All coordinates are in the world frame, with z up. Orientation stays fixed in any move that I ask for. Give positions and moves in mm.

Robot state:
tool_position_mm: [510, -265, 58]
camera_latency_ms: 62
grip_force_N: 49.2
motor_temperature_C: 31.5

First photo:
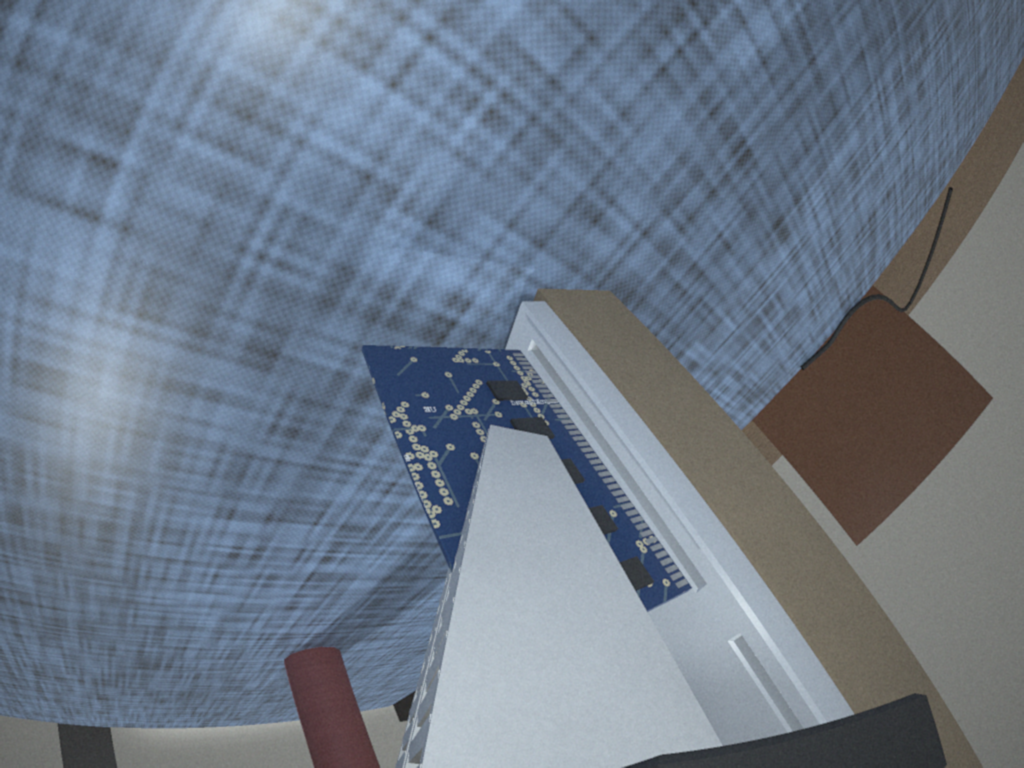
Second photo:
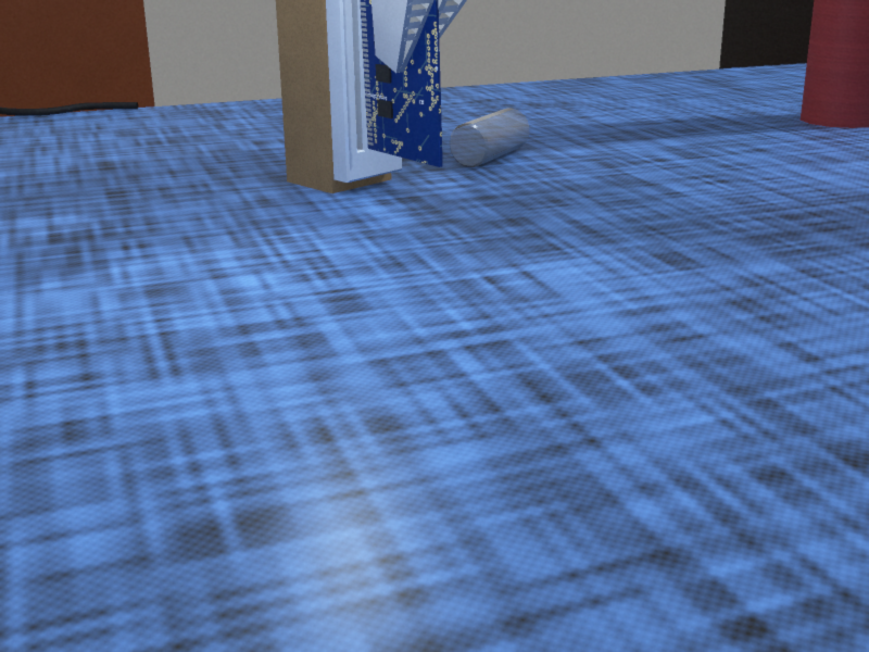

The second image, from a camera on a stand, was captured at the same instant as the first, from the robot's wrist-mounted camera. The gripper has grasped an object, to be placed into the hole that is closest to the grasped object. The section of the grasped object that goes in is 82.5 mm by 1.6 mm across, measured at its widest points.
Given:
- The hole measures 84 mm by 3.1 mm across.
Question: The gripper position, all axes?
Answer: [510, -265, 58]
